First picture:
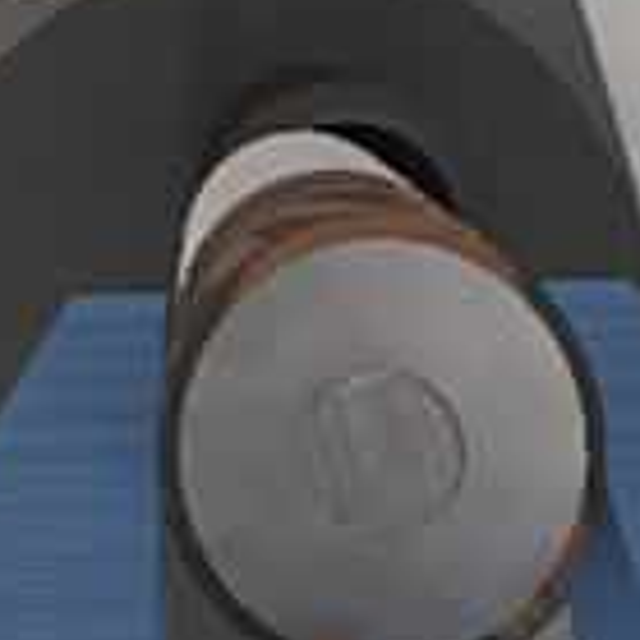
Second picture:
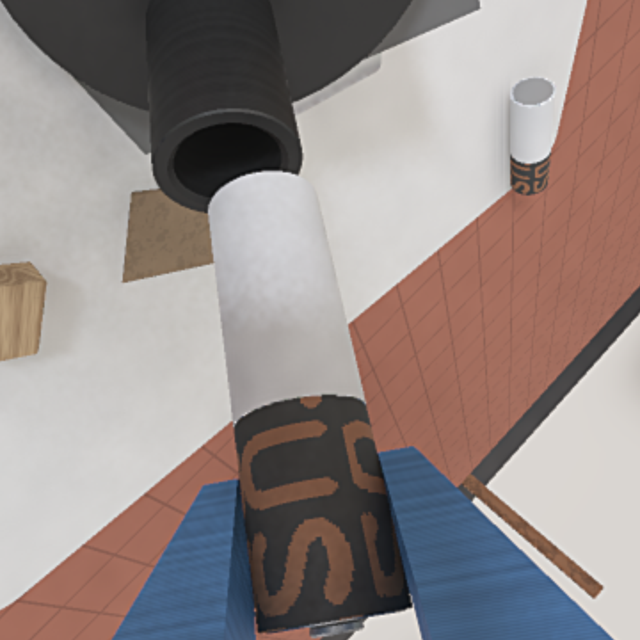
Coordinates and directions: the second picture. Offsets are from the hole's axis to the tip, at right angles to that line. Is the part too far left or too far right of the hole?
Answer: right
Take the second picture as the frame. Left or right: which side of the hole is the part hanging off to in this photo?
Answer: right
